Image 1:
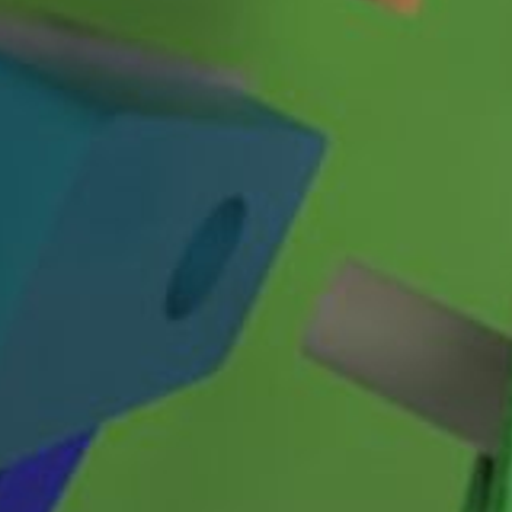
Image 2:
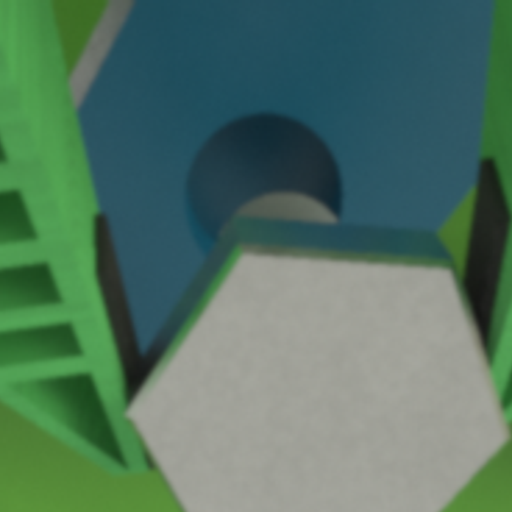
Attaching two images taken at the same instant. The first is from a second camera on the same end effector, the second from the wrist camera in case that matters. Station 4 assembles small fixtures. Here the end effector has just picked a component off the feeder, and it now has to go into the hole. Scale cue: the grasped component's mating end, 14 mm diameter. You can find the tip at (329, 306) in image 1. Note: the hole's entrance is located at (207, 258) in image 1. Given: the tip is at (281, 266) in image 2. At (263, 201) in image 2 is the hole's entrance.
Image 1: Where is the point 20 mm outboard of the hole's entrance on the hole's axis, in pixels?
(341, 331)
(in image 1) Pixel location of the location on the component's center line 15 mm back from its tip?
(434, 361)
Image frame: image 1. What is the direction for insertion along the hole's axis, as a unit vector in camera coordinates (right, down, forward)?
[-0.88, -0.45, 0.16]
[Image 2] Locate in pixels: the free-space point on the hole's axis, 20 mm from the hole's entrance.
(269, 260)
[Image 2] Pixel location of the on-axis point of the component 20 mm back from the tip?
(299, 341)
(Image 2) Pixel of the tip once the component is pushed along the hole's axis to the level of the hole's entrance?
(274, 216)
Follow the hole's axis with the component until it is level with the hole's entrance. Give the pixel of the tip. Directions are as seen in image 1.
(215, 244)
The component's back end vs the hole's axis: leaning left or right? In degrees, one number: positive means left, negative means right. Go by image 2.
-2
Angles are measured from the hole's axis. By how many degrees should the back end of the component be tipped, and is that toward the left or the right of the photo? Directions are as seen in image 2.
2°, toward the left.
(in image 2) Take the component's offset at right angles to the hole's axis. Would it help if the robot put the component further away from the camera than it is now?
No
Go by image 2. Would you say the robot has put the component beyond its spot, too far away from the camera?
Yes
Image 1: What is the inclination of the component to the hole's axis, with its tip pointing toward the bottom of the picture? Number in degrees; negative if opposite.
1
